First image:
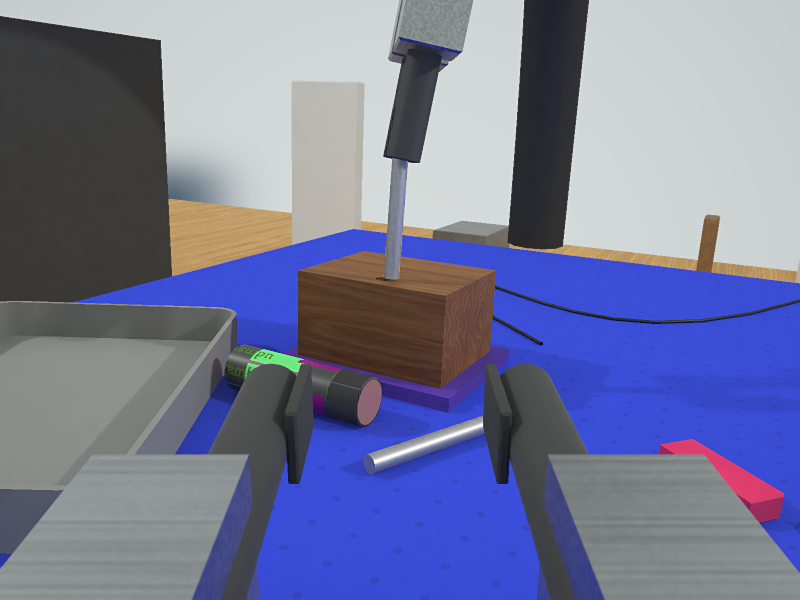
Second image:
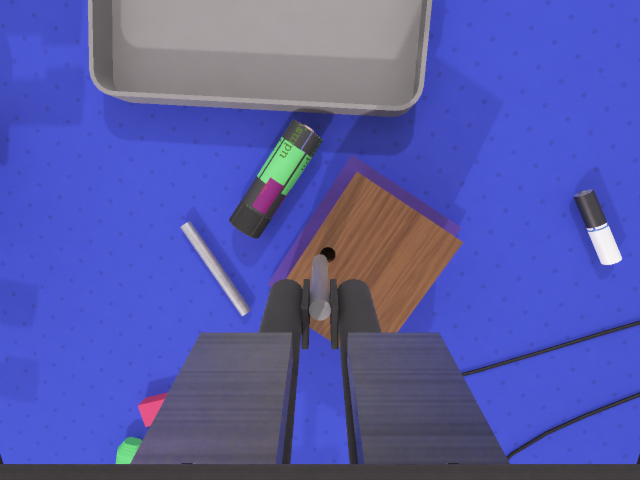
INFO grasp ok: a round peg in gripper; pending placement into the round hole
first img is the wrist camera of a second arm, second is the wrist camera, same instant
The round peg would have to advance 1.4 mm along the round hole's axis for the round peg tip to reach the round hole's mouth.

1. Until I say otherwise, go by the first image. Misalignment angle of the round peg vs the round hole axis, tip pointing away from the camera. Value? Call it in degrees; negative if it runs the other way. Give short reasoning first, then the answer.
If it were straight, the round peg would be seen about 77° from end-on
It's seen about 81° from end-on
Its back end leans 81 - 77 = 4° farther from the camera, so its tip points closer to the camera
Final answer: -4
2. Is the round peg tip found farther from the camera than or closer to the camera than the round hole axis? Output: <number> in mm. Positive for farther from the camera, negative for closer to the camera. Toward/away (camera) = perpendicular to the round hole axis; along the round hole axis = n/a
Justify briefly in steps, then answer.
Tip at (391, 278), round hole at (384, 278)
Gap along the axis ≈ 1.4 mm
Pushed straight in, it lands at (391, 280)
Its miss has a component of 1.8 px closer to the camera
Scale that way ≈ 0.5 px/mm
Offset = 1.8 / 0.5 = 3.6 mm
Final answer: -3.6
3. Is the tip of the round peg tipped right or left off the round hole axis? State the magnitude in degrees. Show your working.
Tip at (391, 278)
50 mm back along its center line: (399, 169)
If it were straight, that would be at (395, 169)
The difference has a component of 4.1 px right
At about 2.22 px/mm, that's 4.1 / 2.22 = 1.8 mm
Its back end leans asin(1.8 / 50) = 2° that way, so its tip points left
Final answer: Left, 2°
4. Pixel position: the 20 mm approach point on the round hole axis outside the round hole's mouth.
(385, 236)
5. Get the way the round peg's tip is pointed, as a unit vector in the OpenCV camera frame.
[-0.08, 0.98, 0.18]
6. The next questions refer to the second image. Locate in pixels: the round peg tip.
(319, 261)
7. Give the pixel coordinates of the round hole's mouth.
(327, 254)
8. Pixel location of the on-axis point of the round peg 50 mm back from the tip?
(319, 293)
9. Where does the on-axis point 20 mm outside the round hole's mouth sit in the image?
(325, 262)
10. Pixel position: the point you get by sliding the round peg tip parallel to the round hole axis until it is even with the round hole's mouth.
(320, 260)
